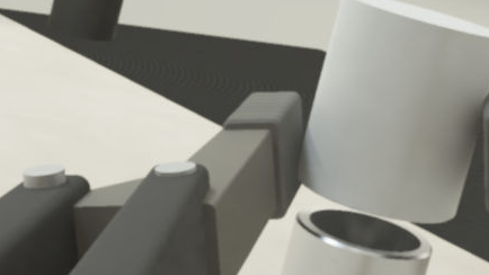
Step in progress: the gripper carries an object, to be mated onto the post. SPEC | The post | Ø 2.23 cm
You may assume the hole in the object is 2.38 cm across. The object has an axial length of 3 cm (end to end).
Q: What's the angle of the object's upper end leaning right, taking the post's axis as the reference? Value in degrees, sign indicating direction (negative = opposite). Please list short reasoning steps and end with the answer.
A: Bottom at (375, 193)
20 mm back along its center line: (408, 74)
If it were straight, that would be at (408, 74)
The difference has a component of 0.0 px right
At about 6.35 px/mm, that's 0.0 / 6.35 = 0.0 mm
Its upper end leans asin(0.0 / 20) = 0° that way
Answer: 0
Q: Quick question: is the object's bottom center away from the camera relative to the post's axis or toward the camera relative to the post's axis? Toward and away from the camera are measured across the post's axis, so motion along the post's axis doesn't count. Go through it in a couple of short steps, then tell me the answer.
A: Bottom at (375, 193), post at (365, 229)
Gap along the axis ≈ 5.5 mm
Pushed straight on, it lands at (366, 226)
Its miss has a component of 4.1 px away from the camera
Scale that way ≈ 1.76 px/mm
Offset = 4.1 / 1.76 = 2.3 mm
Answer: Away
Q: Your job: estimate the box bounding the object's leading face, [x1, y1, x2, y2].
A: [295, 166, 454, 223]
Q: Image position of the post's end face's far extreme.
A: (370, 212)
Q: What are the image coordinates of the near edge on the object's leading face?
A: (370, 214)
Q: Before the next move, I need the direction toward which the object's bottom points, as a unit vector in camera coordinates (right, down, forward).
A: [-0.27, 0.96, 0.12]
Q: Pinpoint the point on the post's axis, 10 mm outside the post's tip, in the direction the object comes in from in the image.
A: (381, 170)
